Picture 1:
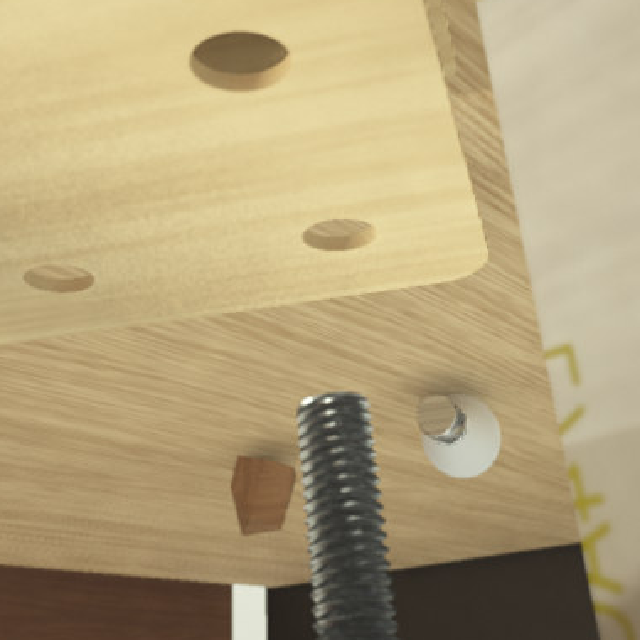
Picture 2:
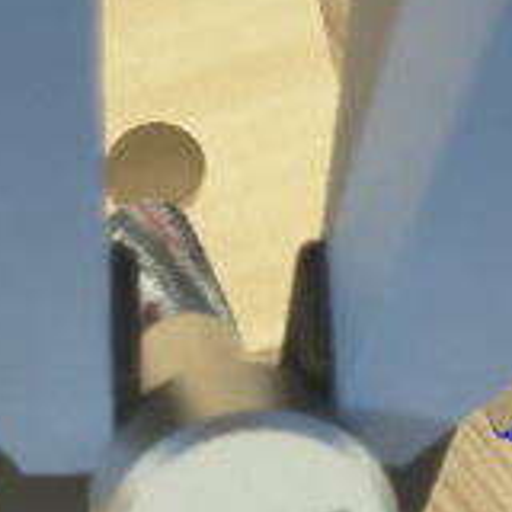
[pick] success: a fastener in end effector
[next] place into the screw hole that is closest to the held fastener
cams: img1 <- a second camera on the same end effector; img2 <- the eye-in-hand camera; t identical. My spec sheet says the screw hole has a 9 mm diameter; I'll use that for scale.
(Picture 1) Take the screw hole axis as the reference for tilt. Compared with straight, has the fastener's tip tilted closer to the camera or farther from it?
Farther from the camera.
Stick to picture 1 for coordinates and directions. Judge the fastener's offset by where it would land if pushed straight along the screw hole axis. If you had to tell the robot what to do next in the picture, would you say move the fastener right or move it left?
I'd say move it right.
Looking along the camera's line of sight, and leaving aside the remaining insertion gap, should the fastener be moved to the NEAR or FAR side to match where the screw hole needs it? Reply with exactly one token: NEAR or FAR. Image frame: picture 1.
FAR
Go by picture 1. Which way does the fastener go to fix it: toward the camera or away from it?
Away from the camera, 2.0 mm.
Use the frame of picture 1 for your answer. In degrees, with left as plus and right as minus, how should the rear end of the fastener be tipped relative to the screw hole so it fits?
+3°
